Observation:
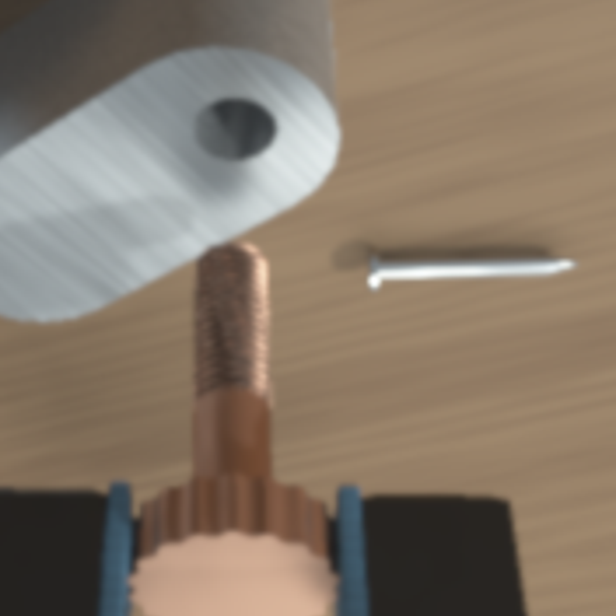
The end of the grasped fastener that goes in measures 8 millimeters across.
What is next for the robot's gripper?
Shift the grasped fastener 12 mm towards the camera. Then push it straight in.

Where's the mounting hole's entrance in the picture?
(235, 129)

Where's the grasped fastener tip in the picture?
(230, 263)

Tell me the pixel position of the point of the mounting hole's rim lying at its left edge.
(192, 129)

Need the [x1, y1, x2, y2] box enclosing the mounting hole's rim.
[192, 97, 277, 160]

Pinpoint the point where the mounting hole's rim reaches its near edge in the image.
(235, 97)

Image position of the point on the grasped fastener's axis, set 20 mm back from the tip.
(231, 412)

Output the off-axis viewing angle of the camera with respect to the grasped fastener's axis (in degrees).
48

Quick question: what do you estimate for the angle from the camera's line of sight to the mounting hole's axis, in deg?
42

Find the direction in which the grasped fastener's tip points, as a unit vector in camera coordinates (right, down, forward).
[0.01, -0.72, 0.69]

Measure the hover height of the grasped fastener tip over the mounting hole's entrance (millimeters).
9

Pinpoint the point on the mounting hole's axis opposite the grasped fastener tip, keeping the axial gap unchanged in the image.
(234, 187)

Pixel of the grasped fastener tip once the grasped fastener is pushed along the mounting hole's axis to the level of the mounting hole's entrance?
(231, 206)
